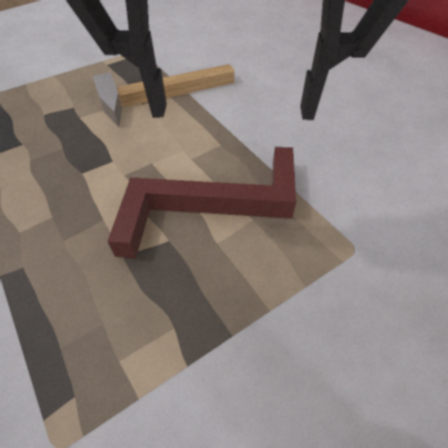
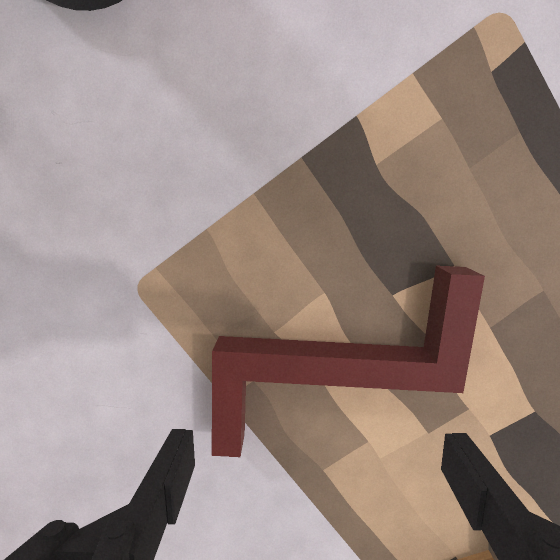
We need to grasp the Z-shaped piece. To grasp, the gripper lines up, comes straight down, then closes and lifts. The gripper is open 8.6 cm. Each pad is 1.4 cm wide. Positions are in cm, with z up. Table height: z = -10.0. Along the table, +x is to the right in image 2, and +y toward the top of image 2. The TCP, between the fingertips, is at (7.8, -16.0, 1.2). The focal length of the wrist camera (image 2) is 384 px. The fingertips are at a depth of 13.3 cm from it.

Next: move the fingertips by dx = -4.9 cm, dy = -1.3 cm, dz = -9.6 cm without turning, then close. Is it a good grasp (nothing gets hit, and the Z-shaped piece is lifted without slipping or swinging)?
No
